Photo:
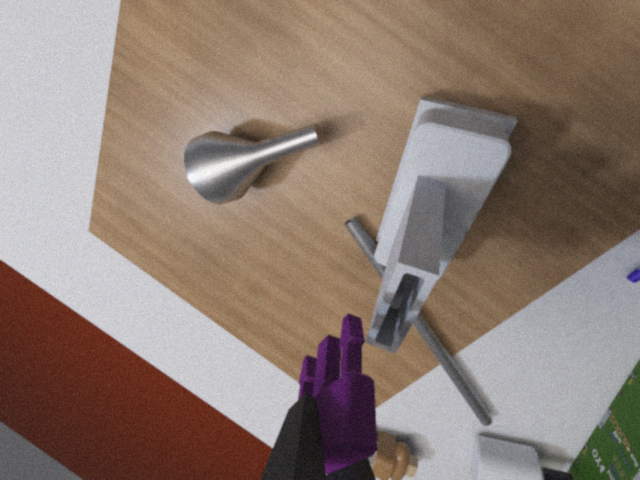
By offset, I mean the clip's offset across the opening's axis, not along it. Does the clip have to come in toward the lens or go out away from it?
in
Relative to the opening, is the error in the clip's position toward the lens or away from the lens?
Away from the lens
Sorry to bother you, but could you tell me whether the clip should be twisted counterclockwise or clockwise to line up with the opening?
Counterclockwise
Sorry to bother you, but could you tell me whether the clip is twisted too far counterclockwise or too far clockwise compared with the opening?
Clockwise
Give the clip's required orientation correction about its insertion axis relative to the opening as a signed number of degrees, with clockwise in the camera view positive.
-19°
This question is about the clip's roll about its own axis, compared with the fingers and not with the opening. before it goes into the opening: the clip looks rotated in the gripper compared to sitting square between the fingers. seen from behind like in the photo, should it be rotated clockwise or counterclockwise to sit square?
clockwise
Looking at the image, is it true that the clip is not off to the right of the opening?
Yes
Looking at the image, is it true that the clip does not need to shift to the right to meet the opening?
No
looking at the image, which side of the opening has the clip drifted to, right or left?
left
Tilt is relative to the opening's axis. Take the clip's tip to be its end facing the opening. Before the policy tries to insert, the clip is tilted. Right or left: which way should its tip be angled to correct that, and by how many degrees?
Right, 15 degrees
